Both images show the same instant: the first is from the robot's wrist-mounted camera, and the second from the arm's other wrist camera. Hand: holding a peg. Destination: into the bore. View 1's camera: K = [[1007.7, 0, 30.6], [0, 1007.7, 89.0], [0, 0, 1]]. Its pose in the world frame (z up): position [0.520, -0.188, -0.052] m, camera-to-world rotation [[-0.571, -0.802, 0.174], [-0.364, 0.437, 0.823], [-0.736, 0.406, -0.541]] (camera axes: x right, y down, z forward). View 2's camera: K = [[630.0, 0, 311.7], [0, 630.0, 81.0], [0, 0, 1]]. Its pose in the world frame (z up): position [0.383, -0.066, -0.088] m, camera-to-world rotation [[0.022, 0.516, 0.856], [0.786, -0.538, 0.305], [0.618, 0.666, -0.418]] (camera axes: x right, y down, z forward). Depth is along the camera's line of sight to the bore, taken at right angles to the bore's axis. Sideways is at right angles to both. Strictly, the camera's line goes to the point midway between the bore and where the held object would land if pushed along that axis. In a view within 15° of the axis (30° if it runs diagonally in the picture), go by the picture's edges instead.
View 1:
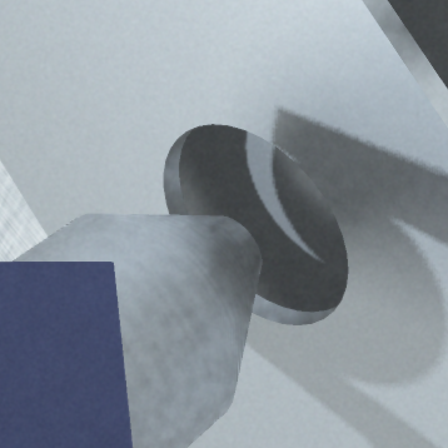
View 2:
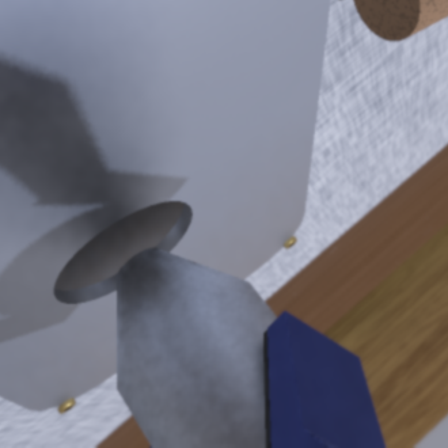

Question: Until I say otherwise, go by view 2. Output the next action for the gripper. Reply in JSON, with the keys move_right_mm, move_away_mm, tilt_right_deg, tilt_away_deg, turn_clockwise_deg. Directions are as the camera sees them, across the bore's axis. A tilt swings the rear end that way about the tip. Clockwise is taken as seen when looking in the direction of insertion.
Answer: {"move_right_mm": -0.5, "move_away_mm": 1.0, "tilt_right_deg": -2, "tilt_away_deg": 0, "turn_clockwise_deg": 0}
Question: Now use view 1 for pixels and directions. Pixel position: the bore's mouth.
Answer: [248, 226]
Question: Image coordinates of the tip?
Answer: [233, 246]
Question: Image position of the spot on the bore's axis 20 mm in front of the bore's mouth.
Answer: [151, 301]
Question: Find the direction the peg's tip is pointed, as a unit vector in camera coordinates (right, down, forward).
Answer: [0.75, -0.42, 0.51]
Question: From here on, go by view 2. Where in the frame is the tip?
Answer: [137, 263]
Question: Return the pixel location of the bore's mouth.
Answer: [127, 252]
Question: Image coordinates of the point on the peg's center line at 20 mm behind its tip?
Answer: [193, 343]
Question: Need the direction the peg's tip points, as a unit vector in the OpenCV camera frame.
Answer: [-0.65, -0.65, 0.41]
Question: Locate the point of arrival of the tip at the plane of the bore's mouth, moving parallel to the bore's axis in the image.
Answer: [128, 249]
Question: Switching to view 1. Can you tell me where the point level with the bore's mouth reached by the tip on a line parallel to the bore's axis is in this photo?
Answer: [250, 233]
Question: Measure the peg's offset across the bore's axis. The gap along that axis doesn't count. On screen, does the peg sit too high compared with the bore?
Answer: No
